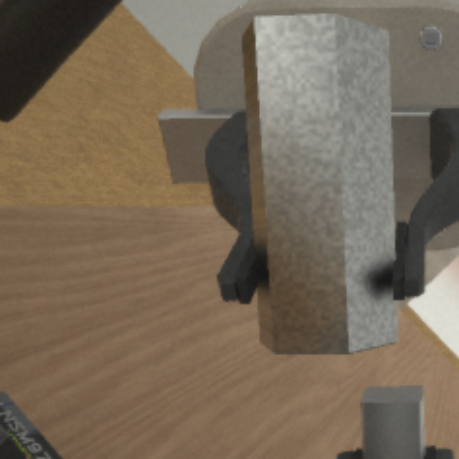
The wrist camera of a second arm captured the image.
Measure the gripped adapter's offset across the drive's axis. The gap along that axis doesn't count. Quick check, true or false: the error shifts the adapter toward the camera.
False
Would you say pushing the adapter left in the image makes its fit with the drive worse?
Yes
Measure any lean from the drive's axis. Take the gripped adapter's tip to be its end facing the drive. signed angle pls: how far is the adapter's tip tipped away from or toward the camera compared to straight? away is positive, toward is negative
-2°
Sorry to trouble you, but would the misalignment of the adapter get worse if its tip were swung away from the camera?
No
